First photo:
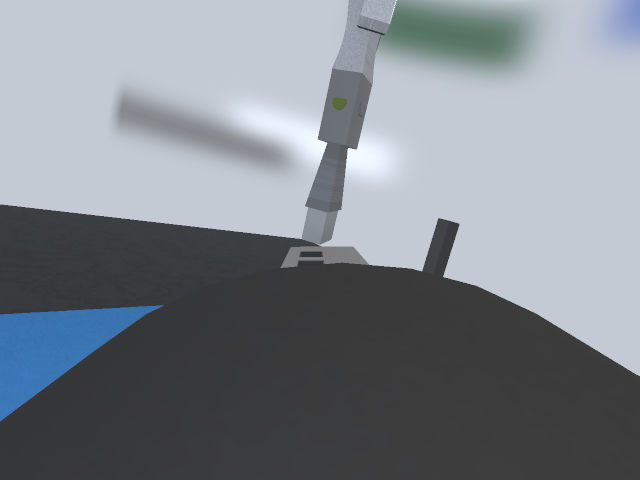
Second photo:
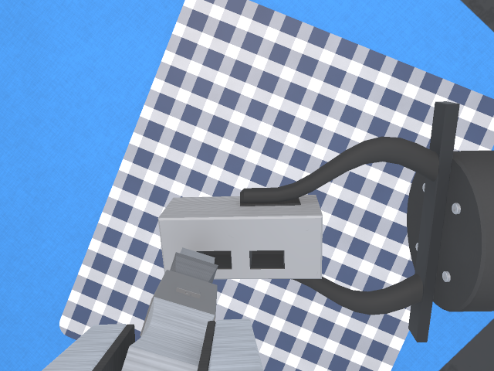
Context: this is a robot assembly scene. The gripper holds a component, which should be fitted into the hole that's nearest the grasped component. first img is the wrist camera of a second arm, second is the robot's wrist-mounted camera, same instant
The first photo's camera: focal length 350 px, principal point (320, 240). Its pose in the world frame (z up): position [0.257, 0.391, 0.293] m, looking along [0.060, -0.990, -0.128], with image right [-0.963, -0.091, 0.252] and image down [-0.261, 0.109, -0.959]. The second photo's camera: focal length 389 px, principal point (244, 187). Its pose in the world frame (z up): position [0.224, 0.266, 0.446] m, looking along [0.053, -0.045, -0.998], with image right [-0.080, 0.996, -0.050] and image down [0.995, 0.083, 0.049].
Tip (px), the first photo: (316, 239)
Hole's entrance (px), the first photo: (311, 253)
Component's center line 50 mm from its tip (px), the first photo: (343, 122)
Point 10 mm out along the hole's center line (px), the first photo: (311, 230)
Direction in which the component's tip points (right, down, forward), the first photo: [-0.21, 0.95, 0.23]
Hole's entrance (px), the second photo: (214, 260)
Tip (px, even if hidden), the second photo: (195, 261)
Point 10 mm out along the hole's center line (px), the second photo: (211, 271)
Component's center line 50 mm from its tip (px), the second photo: (184, 303)
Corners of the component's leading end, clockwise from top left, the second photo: (183, 247), (213, 257), (208, 274), (177, 264)
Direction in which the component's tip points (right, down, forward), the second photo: [-0.05, -0.08, 1.00]
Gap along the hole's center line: 5.2 mm
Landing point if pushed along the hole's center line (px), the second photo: (198, 255)
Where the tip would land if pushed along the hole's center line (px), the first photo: (316, 251)
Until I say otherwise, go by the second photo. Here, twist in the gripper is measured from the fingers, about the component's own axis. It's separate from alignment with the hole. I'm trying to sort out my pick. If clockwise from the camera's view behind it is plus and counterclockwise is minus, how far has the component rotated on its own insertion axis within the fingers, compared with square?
20°
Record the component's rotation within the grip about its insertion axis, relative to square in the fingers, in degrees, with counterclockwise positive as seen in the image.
-20°
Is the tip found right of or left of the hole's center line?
Left
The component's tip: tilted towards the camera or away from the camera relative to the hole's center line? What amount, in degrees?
Away, 14°
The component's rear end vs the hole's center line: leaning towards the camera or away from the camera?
Towards
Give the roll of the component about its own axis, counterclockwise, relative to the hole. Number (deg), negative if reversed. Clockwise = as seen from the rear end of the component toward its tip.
-21
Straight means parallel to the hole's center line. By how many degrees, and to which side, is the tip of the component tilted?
2° to the left
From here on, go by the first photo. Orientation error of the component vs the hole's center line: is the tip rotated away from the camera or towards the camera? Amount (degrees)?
Away, 7°
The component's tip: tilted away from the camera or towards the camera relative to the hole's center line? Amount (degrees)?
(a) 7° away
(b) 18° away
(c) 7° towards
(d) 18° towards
a
